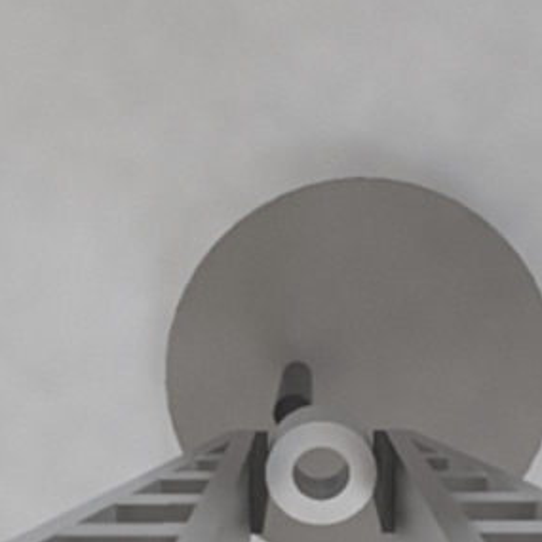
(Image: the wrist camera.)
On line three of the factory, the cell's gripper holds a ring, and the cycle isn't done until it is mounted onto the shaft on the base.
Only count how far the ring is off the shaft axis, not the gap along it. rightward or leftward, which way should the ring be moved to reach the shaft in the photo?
leftward

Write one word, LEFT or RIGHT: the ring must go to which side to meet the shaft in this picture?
LEFT

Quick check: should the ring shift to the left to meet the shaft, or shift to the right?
It should shift to the left.

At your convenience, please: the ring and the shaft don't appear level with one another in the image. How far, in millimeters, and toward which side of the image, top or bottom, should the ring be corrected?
Toward the top, 6 mm

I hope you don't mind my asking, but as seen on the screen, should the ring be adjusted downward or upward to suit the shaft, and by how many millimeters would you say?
Upward, 6 mm

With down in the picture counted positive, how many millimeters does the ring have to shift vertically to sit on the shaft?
-6 mm

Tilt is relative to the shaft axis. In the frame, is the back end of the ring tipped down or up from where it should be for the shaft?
down
